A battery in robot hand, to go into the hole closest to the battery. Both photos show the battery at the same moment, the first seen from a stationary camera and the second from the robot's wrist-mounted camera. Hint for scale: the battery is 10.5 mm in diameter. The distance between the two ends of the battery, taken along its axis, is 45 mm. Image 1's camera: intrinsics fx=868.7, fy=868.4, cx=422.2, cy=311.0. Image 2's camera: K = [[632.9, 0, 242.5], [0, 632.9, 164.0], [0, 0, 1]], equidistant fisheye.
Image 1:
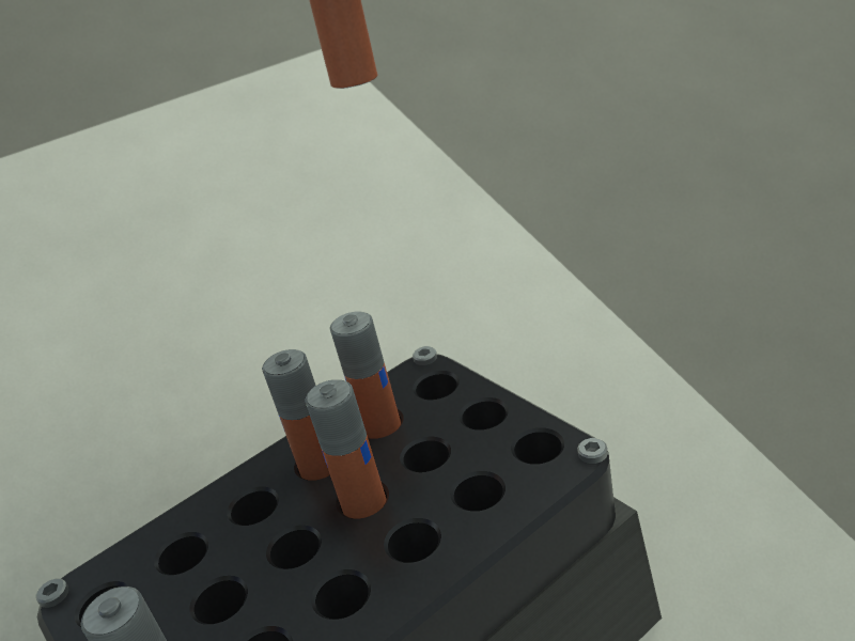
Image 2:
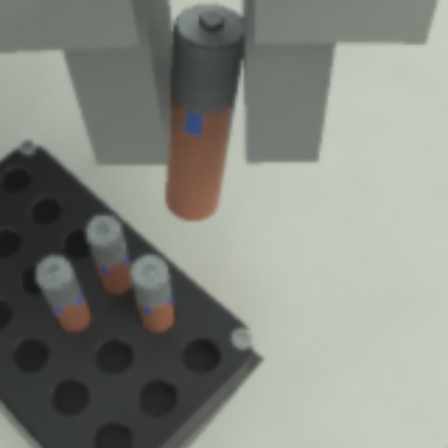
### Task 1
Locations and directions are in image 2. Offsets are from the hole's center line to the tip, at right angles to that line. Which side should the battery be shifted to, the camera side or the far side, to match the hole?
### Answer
The camera side, 1.8 mm.
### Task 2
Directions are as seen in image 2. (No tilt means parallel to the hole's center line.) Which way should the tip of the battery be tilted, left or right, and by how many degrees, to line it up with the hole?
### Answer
Right, 4.5 degrees
